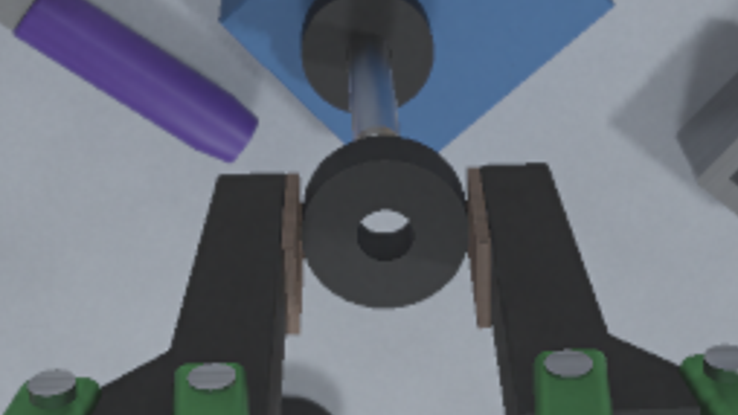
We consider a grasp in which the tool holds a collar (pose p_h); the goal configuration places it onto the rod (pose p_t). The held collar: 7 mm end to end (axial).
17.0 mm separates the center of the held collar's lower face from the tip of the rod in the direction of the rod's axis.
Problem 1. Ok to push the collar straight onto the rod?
Yes. It's lined up and straight, so slide it straight on.
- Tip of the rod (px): (378, 150)
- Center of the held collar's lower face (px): (384, 208)
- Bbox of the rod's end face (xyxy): [360, 134, 395, 166]
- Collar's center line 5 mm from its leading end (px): (385, 227)
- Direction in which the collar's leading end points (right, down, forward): [-0.02, -0.42, 0.91]
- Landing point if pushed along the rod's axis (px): (378, 150)
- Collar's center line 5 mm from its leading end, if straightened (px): (386, 226)
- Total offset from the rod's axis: 0.0 mm
